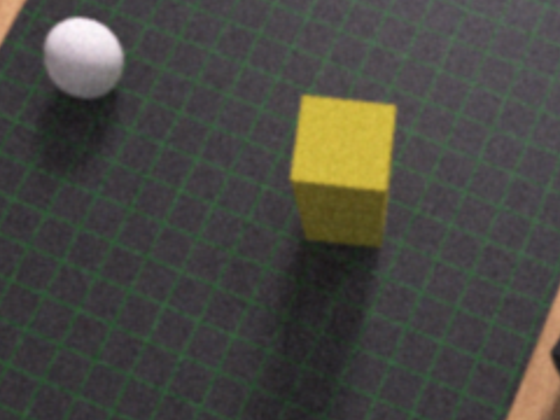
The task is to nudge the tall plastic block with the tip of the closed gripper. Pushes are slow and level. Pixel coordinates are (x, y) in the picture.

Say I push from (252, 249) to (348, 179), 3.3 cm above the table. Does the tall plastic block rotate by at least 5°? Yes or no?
No
